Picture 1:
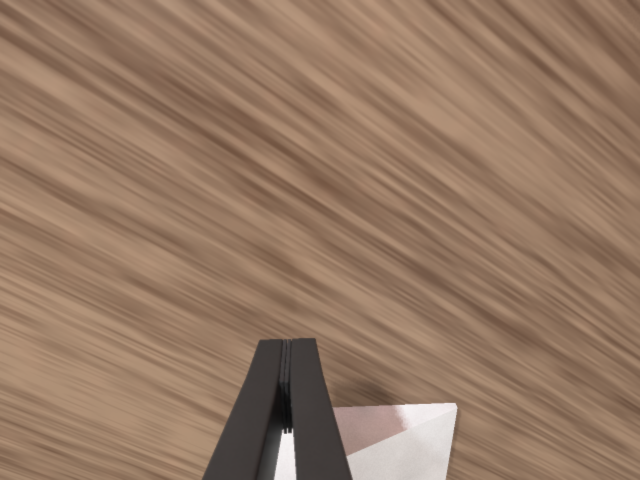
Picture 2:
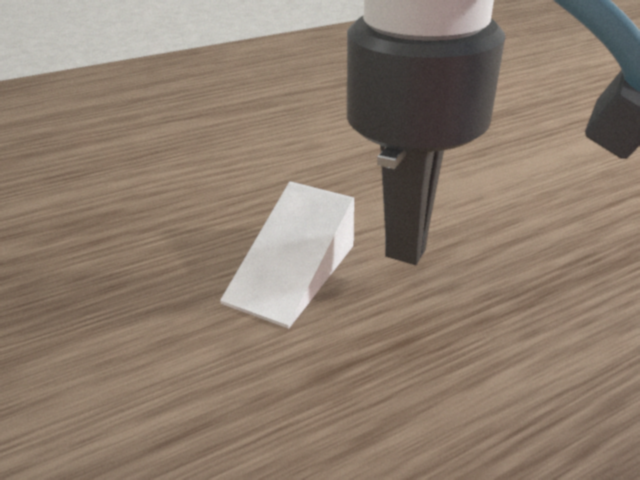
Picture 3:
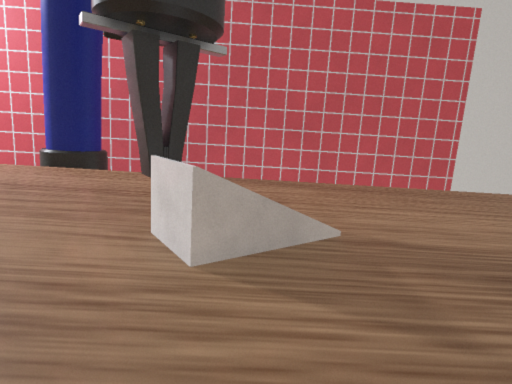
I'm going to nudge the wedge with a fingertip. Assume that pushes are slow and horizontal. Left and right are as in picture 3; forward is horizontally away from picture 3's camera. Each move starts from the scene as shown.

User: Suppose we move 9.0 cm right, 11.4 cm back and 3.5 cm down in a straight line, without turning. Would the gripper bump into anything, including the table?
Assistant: Yes

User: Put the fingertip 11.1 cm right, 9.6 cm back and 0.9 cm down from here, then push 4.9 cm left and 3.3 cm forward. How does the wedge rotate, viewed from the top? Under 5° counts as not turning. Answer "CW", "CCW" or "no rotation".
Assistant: no rotation

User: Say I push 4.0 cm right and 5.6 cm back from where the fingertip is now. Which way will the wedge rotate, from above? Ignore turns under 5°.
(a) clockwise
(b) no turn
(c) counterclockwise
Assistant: c

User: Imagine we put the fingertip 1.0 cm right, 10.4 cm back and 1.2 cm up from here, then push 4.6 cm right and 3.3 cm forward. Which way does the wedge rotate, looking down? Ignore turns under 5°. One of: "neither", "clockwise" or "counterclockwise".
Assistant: counterclockwise

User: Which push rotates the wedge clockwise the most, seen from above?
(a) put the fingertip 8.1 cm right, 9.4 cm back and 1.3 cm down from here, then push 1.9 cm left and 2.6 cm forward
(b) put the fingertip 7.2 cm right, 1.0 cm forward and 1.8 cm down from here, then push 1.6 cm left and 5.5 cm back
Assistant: (b)

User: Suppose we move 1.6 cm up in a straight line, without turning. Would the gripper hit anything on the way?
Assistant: No.

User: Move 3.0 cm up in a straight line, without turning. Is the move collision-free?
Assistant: Yes.

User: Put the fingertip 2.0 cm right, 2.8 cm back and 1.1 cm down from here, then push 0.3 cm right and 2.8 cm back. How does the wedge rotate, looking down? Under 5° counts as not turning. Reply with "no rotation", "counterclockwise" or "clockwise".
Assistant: counterclockwise

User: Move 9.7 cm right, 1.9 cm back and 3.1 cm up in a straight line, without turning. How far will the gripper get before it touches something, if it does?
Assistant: All the way
